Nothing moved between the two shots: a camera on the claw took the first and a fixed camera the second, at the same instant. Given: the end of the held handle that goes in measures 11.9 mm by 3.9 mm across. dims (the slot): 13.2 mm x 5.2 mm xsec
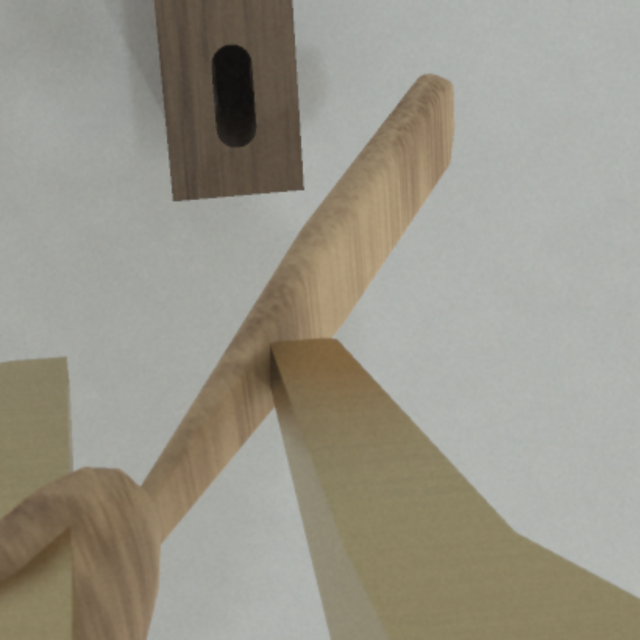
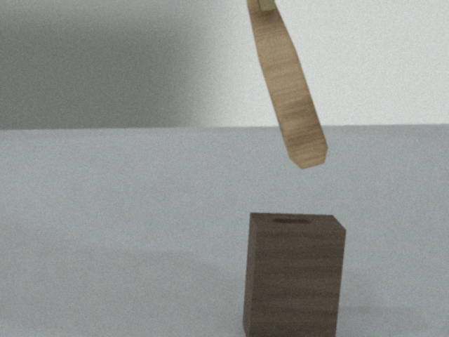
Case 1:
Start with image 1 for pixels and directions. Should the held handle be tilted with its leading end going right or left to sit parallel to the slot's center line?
left

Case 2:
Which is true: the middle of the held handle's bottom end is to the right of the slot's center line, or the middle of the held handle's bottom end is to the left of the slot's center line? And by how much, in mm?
right, 23.0 mm

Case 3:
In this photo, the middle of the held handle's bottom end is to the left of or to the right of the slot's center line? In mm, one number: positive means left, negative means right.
-23.0

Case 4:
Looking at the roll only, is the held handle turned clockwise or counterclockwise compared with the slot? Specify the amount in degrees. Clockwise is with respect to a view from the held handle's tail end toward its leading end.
clockwise, 1°

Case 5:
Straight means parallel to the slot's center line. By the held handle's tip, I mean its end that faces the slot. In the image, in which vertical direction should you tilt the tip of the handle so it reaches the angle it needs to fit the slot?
Down

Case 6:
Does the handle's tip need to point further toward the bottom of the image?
Yes

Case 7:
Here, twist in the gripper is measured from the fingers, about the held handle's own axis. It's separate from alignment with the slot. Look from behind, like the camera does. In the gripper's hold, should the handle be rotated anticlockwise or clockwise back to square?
It should be rotated clockwise by 8 degrees.

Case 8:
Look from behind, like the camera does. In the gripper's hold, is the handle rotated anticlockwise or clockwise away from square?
It's rotated anticlockwise by 8 degrees.

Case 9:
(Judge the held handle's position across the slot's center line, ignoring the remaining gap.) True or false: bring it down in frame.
True

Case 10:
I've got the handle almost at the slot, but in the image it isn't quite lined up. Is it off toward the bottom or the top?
top
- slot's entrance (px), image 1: [234, 96]
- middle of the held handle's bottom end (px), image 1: [443, 108]
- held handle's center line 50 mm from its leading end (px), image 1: [260, 363]
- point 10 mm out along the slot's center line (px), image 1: [234, 107]
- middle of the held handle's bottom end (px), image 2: [312, 165]
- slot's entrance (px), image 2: [292, 221]
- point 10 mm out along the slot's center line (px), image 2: [294, 191]
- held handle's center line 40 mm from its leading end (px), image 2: [273, 42]
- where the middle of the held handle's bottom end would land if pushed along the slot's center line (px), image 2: [306, 243]
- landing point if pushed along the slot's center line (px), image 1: [415, 82]

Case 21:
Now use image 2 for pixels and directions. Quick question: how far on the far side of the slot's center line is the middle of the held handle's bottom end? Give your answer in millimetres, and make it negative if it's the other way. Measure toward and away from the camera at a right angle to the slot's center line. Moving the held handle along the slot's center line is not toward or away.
-22.5

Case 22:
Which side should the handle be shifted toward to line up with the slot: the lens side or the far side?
the far side
